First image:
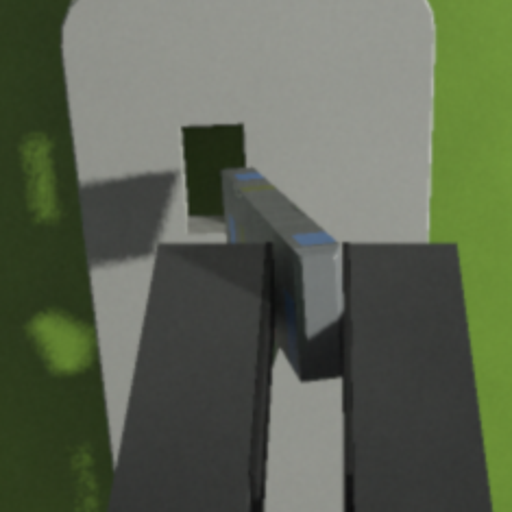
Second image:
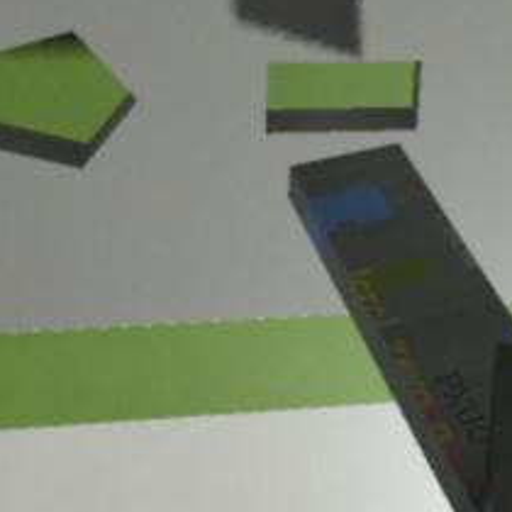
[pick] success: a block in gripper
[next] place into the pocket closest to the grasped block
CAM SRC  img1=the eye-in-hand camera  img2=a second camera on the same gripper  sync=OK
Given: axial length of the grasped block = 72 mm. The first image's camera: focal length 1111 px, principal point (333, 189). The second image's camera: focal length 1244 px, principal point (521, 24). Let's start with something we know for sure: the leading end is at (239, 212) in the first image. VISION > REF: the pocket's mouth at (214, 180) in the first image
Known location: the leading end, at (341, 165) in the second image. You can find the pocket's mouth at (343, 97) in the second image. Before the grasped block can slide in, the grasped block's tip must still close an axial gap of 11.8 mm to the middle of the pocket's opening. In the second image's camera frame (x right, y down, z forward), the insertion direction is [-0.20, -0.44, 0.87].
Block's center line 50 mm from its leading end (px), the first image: (289, 274)
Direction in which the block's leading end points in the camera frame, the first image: [-0.22, -0.15, 0.97]
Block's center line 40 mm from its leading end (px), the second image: (463, 372)
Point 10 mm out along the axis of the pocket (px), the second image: (349, 132)
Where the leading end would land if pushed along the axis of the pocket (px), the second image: (336, 123)
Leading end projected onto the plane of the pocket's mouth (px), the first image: (238, 183)
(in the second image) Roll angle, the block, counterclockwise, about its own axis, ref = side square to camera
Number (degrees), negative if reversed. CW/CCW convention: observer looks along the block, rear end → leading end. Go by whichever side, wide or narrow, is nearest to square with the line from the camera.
-26
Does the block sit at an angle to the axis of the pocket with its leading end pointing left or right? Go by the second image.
Left
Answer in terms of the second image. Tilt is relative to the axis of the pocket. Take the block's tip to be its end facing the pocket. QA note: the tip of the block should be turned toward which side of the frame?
Right
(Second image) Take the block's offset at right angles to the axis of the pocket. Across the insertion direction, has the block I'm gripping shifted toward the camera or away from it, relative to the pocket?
It has shifted away from the camera.
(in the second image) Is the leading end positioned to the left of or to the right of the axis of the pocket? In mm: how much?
Left, 2 mm
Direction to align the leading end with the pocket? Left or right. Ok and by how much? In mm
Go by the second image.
Right, 2 mm
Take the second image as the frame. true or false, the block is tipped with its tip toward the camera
true
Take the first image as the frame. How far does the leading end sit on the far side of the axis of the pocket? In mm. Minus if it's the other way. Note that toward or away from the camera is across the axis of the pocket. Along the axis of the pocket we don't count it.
1
